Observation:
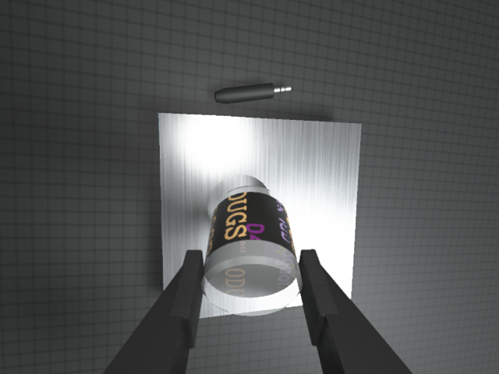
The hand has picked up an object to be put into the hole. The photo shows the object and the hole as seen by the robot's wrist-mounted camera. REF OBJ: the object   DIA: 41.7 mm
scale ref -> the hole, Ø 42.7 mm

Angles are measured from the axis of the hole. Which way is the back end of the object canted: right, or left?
It's canted left.
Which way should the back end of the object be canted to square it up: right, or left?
It should be canted right.
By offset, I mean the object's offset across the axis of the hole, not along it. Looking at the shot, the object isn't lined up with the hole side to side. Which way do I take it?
Left
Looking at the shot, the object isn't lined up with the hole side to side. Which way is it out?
Right
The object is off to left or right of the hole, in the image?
Right
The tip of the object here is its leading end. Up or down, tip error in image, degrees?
Up 29.0°
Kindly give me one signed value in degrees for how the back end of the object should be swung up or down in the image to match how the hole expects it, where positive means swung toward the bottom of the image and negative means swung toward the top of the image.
-29.0°
